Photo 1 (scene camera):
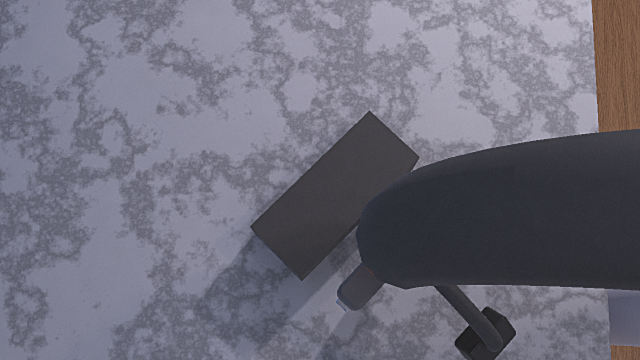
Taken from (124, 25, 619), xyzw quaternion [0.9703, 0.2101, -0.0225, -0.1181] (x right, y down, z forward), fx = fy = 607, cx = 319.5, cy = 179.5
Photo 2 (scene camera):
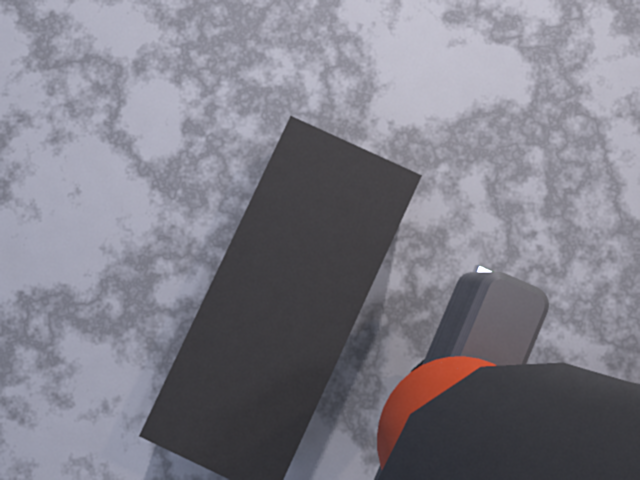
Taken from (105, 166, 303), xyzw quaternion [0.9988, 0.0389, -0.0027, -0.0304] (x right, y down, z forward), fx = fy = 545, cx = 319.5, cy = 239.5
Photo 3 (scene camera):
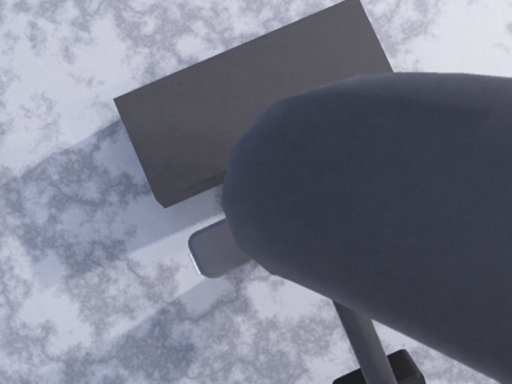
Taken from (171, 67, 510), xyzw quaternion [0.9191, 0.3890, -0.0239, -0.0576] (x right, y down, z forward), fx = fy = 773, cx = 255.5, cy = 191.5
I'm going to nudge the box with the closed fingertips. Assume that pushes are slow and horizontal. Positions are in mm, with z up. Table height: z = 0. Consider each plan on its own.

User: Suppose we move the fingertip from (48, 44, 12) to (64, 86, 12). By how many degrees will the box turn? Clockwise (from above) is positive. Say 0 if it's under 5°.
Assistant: 0

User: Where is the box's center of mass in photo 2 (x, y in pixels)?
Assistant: (285, 301)

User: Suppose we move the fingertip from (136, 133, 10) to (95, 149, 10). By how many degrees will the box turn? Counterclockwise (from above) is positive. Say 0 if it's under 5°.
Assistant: 0

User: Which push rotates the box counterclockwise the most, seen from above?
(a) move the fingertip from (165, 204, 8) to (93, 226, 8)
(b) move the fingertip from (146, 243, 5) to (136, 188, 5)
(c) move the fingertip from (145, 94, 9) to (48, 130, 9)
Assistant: (a)
